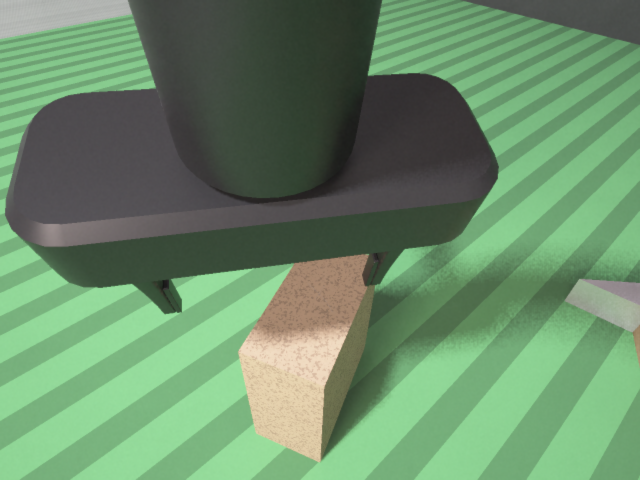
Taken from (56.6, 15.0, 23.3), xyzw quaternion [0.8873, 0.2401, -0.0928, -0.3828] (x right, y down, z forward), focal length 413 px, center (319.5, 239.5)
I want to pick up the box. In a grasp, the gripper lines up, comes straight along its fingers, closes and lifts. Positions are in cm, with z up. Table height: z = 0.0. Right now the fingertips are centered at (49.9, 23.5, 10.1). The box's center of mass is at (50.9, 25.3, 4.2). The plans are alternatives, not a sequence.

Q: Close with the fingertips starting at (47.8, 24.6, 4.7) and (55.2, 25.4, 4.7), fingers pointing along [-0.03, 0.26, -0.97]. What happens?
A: It's held firmly, and lifts cleanly.

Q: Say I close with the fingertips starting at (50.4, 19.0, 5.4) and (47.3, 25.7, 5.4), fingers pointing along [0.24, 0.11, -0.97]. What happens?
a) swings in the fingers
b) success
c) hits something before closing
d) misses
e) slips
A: e

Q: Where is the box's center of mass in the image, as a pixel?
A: (315, 349)

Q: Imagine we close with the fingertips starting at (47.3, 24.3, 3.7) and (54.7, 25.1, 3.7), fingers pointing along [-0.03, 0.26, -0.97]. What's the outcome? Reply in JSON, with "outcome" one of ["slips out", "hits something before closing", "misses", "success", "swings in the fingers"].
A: {"outcome": "success"}

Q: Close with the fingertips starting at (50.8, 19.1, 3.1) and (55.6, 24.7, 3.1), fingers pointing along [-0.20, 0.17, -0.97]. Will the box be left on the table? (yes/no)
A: yes

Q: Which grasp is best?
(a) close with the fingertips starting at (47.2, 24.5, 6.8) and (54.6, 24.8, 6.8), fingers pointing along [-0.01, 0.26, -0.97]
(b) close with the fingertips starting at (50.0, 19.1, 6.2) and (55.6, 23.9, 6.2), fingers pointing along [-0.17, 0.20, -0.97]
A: (a)
